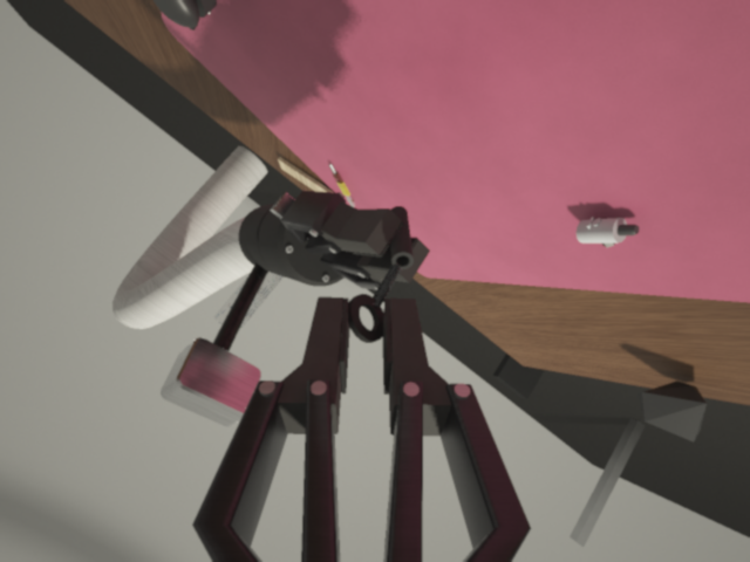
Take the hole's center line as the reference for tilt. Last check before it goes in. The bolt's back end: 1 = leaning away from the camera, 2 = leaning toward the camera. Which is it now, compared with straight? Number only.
2
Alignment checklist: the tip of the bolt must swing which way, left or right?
left
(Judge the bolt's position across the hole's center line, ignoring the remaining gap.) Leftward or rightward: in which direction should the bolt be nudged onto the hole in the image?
Rightward
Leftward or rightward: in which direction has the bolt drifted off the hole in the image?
Leftward
